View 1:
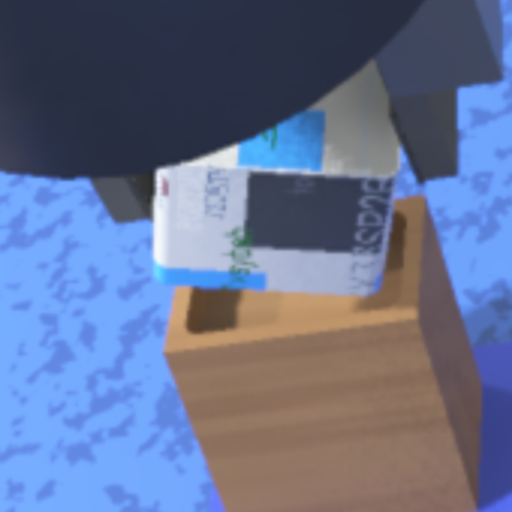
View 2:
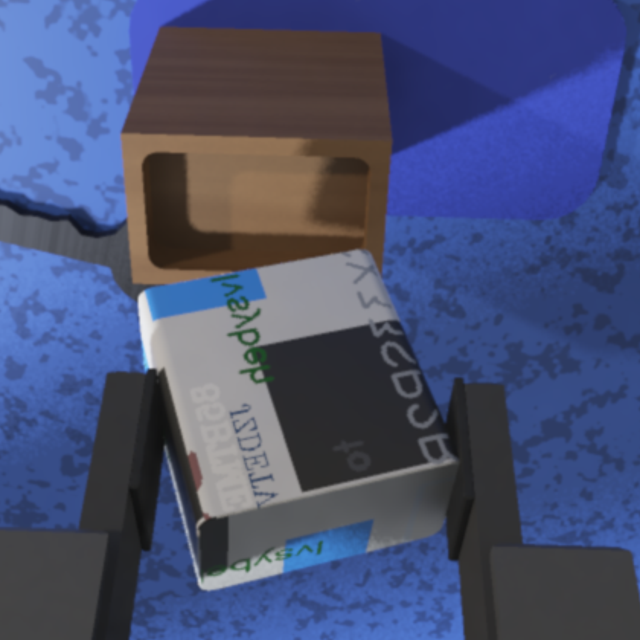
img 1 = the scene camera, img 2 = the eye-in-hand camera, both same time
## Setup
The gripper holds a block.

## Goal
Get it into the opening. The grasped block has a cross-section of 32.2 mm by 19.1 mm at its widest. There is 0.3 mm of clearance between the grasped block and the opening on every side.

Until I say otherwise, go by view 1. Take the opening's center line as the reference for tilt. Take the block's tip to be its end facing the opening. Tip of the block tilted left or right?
Left
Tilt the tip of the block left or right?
Right
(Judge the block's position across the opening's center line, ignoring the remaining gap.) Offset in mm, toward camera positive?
6.5 mm
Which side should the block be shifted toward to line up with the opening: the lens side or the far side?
the far side
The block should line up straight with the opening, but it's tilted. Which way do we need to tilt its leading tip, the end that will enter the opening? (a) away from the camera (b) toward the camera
b
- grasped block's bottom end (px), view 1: [272, 229]
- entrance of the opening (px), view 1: [297, 271]
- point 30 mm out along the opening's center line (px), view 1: [246, 124]
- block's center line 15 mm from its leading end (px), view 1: [276, 178]
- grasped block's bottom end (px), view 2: [255, 312]
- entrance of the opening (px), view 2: [256, 215]
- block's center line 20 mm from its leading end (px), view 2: [296, 430]
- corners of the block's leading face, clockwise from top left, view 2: [137, 289], [372, 246], [358, 332], [145, 374]
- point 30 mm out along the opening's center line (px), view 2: [242, 335]
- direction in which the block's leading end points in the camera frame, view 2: [-0.28, -0.77, 0.57]
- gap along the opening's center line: 15.4 mm
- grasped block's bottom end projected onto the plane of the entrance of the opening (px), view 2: [261, 254]
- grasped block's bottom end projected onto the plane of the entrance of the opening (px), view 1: [298, 304]
